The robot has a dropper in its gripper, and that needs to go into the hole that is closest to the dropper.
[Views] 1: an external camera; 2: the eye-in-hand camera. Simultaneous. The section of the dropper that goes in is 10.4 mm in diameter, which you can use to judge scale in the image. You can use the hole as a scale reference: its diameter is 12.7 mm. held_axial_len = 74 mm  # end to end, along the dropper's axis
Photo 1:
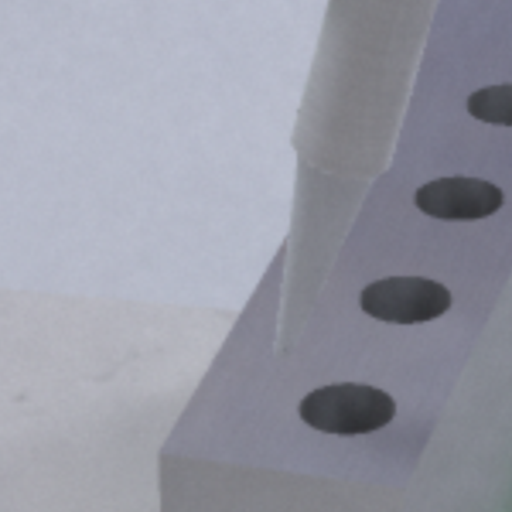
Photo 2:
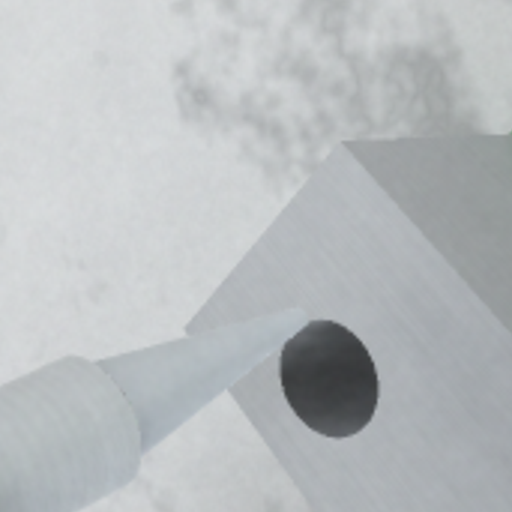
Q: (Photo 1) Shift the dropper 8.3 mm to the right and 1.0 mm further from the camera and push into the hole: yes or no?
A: No. Tilt the dropper's tail end 15° to the left and 2° nearer to the camera, pivoting on its tip. Then make that move, and slide it straight in.
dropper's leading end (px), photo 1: (281, 356)
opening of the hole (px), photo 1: (347, 408)
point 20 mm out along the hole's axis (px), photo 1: (345, 275)
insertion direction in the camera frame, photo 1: [-0.01, 0.85, 0.52]
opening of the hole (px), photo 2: (327, 378)
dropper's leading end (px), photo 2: (300, 316)
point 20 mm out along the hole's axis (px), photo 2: (210, 401)
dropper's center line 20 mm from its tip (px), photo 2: (168, 383)
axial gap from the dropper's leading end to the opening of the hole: 8.7 mm
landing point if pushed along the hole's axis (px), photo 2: (349, 309)
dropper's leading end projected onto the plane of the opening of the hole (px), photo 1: (283, 413)
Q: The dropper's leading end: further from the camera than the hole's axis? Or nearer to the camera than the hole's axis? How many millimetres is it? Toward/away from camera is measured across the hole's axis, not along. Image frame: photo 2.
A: nearer, 5.0 mm
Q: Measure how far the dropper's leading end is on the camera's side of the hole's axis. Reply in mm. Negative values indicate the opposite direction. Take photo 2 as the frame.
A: 5.0
